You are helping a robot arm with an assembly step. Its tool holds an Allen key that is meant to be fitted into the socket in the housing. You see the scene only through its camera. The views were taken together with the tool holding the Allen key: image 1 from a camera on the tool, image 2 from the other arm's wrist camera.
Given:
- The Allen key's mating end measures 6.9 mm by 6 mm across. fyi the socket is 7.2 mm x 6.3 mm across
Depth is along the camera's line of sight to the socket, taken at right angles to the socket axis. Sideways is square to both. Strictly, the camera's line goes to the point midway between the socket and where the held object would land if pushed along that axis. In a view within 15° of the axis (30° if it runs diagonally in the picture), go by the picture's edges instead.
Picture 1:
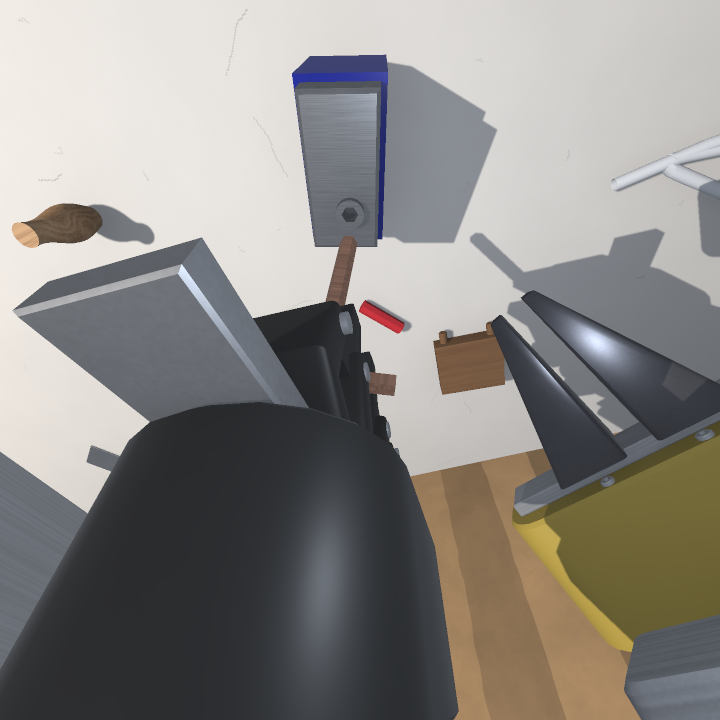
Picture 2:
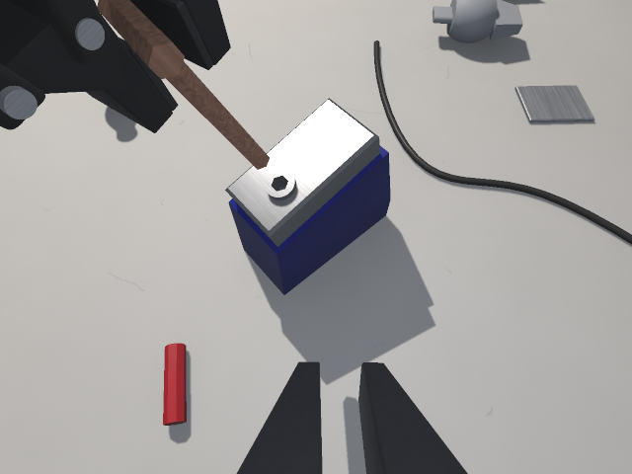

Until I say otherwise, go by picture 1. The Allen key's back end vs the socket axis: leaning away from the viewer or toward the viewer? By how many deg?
8° away

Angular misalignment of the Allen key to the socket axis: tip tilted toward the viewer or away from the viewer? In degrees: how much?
8° toward

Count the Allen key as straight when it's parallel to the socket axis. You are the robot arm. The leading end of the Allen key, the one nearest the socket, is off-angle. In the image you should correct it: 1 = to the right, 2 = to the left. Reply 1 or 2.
2

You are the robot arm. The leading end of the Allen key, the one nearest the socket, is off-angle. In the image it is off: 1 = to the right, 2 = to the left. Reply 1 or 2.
1

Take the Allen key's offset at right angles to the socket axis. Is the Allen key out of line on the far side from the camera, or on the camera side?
On the far side from the camera, 1.6 mm.
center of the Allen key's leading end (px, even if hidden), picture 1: (349, 241)
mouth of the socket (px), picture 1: (349, 214)
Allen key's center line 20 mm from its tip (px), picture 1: (341, 275)
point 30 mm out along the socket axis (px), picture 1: (345, 251)
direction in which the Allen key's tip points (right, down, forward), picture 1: [0.12, -0.82, 0.56]
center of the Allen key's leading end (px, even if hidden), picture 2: (261, 161)
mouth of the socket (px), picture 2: (279, 183)
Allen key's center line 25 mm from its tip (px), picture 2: (222, 120)
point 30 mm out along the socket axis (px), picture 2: (254, 140)
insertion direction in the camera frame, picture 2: [0.19, 0.34, 0.92]
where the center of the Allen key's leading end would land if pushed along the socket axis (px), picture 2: (277, 187)
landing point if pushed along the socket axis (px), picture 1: (351, 219)
